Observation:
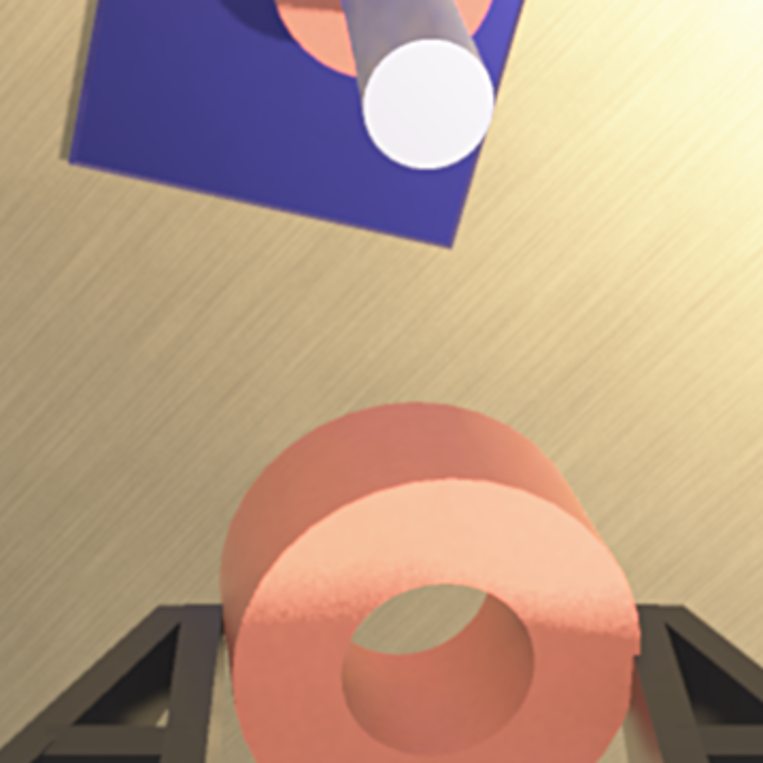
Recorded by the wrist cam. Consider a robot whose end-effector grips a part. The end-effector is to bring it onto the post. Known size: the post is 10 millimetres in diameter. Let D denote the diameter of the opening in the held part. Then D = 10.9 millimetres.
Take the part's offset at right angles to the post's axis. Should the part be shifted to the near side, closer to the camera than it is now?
Yes

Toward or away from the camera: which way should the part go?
Toward the camera

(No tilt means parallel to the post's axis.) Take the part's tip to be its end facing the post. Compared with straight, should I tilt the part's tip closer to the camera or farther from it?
Closer to the camera.

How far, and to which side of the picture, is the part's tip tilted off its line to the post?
5° to the left

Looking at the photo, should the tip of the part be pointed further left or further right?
It should be pointed further right.

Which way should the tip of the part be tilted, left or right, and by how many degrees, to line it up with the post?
Right, 5 degrees

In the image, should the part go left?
No
